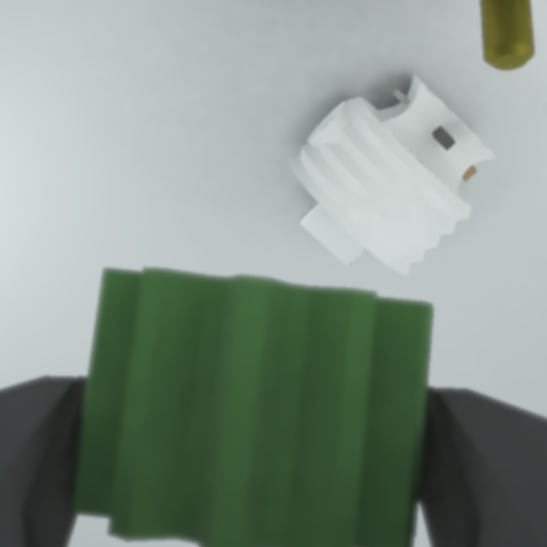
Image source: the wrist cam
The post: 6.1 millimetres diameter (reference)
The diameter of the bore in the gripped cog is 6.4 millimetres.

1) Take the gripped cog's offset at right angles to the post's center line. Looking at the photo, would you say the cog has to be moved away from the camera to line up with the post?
Yes
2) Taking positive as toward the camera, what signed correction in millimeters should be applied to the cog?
-5 mm
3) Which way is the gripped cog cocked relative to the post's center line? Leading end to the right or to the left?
Right
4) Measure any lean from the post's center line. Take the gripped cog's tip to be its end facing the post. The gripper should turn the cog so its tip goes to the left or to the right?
So the tip goes to the left.
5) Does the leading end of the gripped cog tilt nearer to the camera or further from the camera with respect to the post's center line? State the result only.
Nearer
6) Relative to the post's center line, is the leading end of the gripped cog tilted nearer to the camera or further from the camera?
Nearer
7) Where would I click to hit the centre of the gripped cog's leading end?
(269, 290)
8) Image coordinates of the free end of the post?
(509, 62)
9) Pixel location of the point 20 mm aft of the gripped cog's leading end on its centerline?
(248, 478)
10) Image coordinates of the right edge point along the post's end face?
(527, 61)
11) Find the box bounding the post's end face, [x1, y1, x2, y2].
[492, 54, 527, 70]
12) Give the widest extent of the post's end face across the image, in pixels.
35 px
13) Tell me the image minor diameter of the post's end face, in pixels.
16 px
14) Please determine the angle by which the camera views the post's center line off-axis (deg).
62.4°
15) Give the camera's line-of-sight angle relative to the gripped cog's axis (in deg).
86.4°
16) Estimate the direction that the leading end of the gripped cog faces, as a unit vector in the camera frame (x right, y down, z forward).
[0.11, -0.98, 0.16]
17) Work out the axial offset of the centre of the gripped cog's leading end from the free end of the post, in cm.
2.9 cm
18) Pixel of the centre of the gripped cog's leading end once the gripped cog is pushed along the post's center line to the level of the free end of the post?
(275, 53)
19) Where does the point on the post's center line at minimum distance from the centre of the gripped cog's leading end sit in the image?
(526, 298)
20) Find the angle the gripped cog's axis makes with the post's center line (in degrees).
10.2°
